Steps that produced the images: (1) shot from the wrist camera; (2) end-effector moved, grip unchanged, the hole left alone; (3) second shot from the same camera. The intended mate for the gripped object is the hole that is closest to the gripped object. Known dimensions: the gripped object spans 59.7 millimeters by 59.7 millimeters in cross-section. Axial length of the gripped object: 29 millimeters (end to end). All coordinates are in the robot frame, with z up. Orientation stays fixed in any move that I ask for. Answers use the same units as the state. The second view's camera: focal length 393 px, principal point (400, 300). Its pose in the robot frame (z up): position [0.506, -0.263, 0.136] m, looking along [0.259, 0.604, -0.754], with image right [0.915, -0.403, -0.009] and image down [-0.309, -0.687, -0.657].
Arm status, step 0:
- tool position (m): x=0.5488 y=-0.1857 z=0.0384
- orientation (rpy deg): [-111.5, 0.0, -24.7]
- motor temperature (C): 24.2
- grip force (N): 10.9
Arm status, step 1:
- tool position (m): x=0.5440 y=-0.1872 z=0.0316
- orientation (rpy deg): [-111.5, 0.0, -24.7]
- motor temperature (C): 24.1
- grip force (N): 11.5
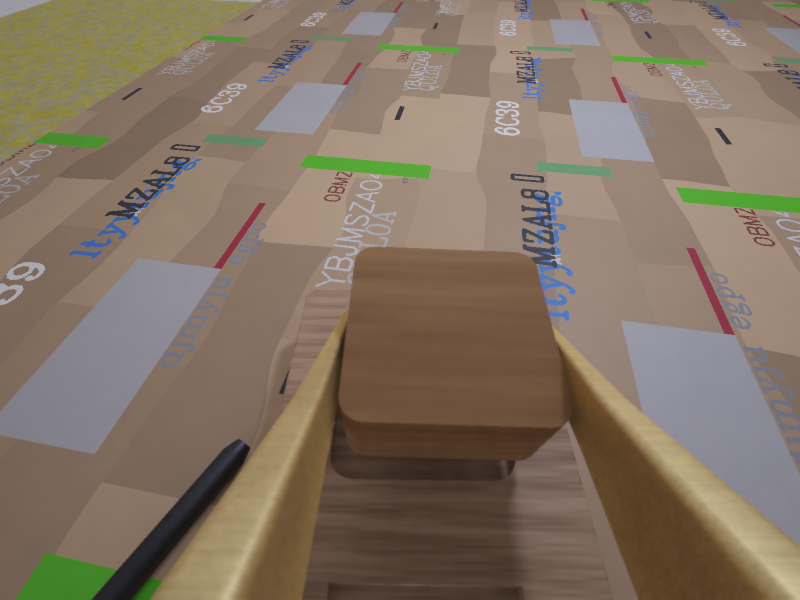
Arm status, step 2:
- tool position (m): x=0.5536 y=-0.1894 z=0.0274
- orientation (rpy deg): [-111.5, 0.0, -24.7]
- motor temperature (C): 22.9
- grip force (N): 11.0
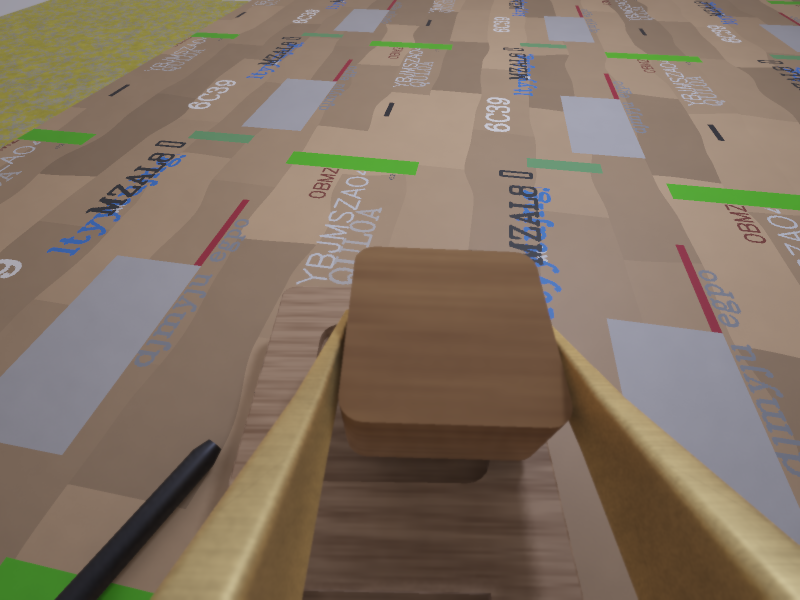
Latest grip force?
11.0 N

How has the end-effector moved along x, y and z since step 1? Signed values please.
x=0.0096 y=-0.0022 z=-0.0042
